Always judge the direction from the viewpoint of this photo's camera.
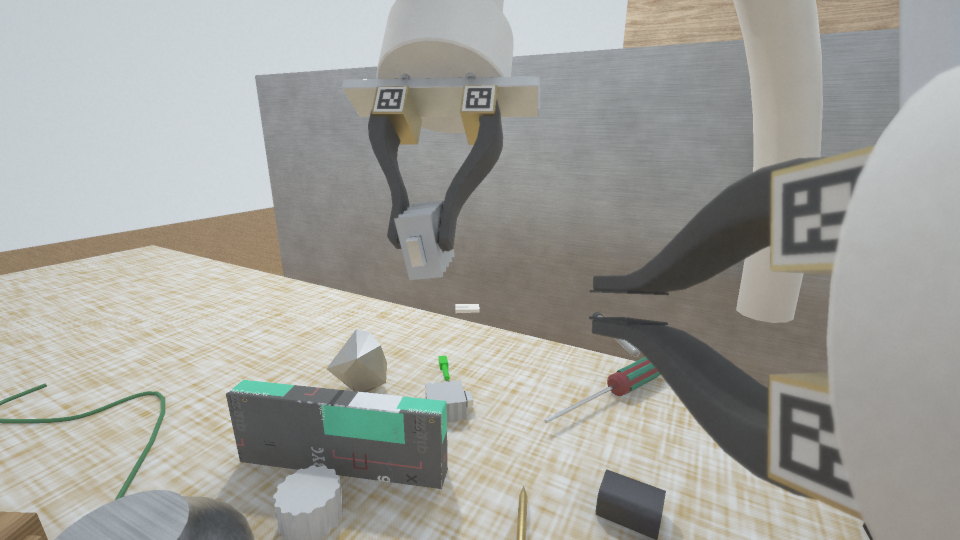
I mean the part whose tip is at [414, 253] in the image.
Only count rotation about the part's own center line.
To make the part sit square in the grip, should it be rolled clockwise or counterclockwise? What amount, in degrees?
clockwise, 9 degrees

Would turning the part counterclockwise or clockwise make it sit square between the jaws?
clockwise
